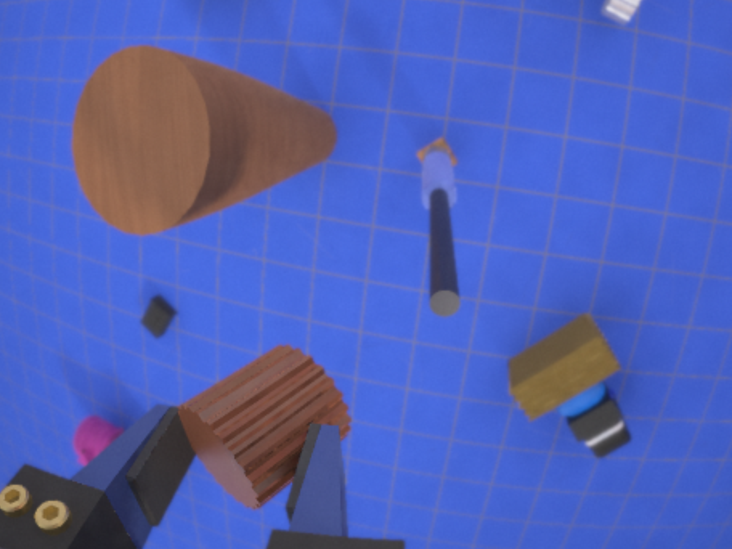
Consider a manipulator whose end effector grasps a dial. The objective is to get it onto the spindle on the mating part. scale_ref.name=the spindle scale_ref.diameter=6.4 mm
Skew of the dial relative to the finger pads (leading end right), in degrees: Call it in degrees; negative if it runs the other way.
33

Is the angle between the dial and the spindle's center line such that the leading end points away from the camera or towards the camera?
Towards

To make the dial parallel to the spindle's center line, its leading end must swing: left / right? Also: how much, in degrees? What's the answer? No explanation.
Left, 33°

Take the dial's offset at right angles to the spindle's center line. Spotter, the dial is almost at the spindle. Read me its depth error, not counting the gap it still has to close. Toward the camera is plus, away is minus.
-17.6 mm

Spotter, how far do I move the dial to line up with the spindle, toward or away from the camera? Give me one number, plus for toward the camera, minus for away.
+17.6 mm

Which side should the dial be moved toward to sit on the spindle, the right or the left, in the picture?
right

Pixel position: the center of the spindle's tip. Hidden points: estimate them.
[444, 303]

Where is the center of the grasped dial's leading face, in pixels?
[308, 393]

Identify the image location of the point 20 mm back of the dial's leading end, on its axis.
[232, 448]

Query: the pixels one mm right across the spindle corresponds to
4.8

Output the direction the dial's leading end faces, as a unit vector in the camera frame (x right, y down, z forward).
[0.56, -0.27, 0.78]

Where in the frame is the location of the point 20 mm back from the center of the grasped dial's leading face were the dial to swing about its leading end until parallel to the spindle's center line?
[285, 466]

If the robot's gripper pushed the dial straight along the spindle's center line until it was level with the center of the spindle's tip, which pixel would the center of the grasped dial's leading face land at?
[321, 351]

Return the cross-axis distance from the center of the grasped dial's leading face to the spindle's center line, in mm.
30.2 mm
